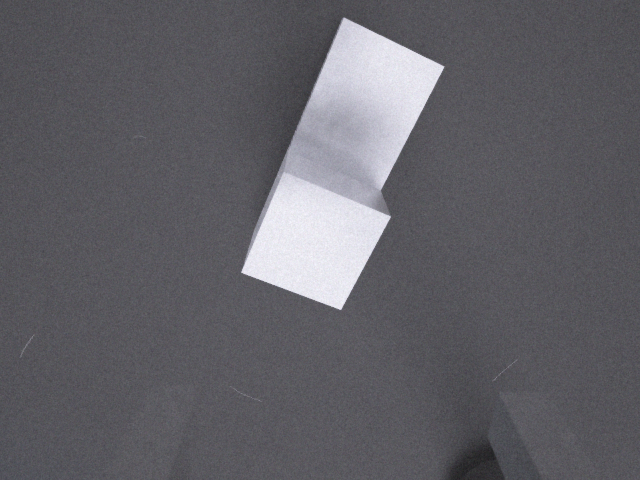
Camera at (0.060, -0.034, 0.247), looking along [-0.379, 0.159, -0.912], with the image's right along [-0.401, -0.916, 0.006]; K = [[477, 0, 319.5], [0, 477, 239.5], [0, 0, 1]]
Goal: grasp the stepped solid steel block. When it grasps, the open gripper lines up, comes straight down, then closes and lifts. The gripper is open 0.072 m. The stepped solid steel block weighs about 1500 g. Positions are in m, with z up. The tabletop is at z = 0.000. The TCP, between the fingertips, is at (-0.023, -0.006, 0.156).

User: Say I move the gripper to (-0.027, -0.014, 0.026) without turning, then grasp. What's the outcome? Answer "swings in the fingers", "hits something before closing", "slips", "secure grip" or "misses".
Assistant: hits something before closing
